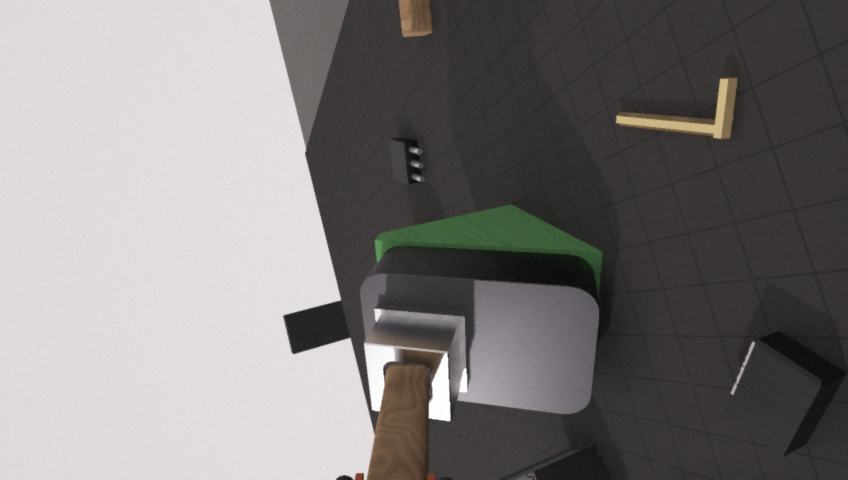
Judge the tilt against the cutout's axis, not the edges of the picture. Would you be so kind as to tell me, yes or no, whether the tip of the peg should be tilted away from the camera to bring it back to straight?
No
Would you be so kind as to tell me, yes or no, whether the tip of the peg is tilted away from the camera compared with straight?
Yes
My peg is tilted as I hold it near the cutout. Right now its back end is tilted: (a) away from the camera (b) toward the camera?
b
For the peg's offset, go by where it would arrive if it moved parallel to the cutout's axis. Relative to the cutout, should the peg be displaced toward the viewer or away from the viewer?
Away from the viewer
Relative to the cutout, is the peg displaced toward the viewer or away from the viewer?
Toward the viewer
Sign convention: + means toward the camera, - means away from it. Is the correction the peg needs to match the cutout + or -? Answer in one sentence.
The correction is -.
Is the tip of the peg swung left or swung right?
It's swung left.
